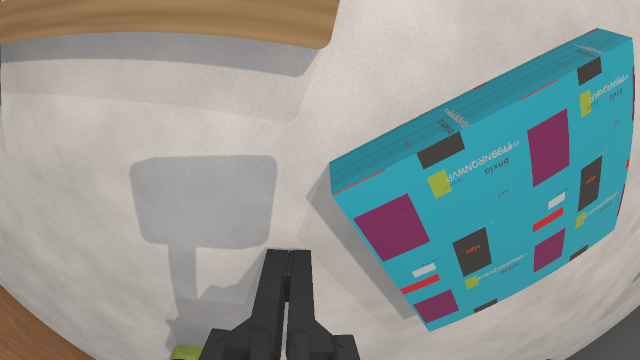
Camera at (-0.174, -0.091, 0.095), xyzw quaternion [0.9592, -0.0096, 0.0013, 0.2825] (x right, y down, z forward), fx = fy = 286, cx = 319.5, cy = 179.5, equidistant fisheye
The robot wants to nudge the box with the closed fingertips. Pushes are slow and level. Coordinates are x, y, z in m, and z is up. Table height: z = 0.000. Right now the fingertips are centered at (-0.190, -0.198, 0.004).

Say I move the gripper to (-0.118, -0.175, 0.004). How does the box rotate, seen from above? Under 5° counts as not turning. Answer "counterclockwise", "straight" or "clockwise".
straight

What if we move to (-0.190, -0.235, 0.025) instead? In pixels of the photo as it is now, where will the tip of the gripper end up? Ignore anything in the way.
(294, 336)
